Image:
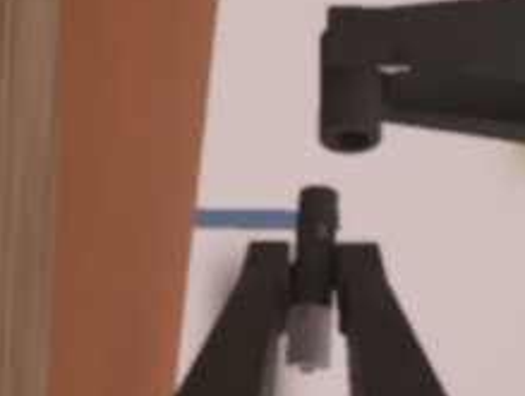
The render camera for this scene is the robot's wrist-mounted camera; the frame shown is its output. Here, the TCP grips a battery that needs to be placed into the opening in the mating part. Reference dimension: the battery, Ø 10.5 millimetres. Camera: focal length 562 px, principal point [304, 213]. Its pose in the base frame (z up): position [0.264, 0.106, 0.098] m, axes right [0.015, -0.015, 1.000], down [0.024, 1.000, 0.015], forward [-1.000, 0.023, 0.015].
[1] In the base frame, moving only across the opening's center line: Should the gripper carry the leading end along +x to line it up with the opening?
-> no
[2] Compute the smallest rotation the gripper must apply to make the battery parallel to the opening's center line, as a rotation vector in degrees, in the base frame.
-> [3, -1, 2]
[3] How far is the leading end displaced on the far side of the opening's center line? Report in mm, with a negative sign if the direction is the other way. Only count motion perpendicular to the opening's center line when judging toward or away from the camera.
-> -7.1
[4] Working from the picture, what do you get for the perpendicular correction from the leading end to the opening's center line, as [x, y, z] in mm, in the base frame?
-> [-5.9, 2.5, 9.1]
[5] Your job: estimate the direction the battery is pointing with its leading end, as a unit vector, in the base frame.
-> [-0.41, -0.91, 0.06]
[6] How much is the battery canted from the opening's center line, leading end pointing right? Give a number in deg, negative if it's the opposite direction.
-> 3
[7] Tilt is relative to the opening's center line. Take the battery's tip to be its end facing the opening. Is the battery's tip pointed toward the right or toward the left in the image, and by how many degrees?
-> Toward the right, 3°
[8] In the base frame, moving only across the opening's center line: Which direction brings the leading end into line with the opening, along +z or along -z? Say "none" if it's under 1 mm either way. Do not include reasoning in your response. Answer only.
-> +z
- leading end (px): [318, 192]
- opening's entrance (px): [350, 140]
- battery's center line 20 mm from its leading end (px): [314, 266]
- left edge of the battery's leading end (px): [299, 191]
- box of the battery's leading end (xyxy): [299, 183, 338, 200]
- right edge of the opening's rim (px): [370, 140]
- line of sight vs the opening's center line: 62°
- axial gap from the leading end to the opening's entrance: 18.6 mm
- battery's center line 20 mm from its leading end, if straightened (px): [318, 267]
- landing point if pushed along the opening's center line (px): [319, 128]
